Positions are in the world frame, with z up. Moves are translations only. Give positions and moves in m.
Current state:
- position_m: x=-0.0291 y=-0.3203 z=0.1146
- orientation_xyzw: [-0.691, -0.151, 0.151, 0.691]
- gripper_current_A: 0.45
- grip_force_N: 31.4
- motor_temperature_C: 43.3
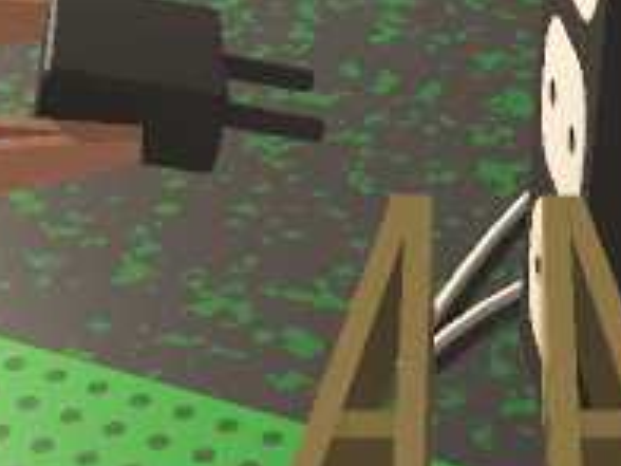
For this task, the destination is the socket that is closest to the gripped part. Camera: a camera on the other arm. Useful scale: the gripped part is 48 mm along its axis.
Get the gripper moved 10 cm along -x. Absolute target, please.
x=-0.1291 y=-0.3203 z=0.1146
